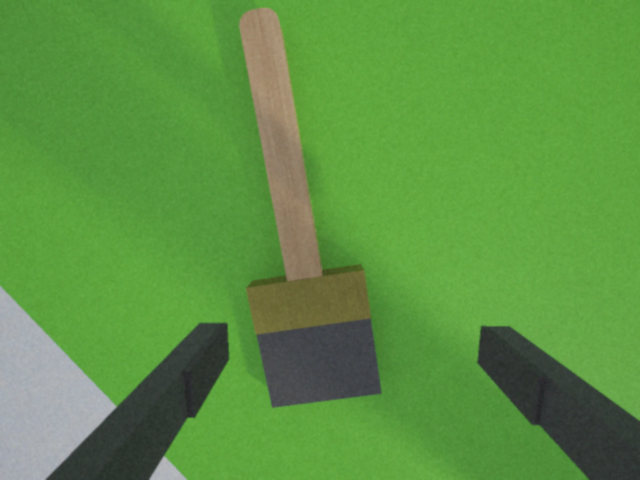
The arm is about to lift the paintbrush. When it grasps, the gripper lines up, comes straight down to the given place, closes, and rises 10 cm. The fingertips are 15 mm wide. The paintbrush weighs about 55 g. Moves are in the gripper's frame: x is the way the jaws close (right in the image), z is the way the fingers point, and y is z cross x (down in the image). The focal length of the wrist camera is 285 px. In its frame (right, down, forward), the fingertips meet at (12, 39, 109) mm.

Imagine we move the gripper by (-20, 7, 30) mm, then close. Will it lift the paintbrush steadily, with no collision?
No

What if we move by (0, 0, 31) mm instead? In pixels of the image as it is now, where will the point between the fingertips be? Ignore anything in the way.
(346, 310)

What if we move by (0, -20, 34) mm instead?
(347, 268)

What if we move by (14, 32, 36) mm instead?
(371, 364)

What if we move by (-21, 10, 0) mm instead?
(297, 365)
